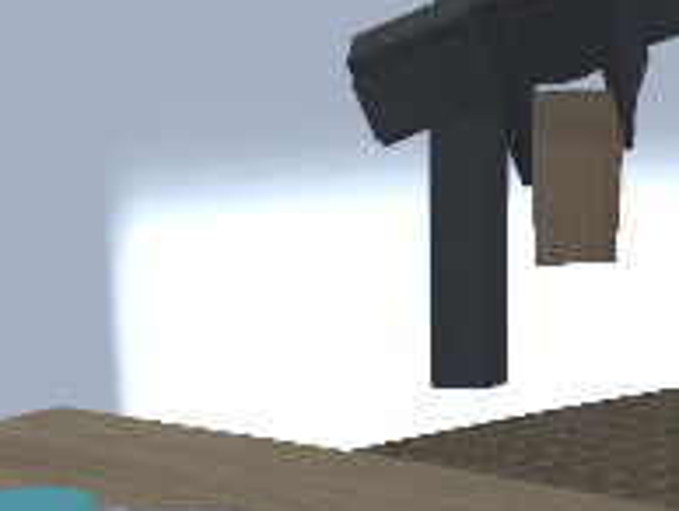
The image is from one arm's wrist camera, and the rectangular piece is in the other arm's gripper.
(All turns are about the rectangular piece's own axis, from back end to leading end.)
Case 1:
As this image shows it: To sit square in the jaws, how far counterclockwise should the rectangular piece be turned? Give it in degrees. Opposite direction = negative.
+21
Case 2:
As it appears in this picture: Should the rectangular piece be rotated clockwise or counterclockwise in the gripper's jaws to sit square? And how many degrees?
Counterclockwise, 21 degrees
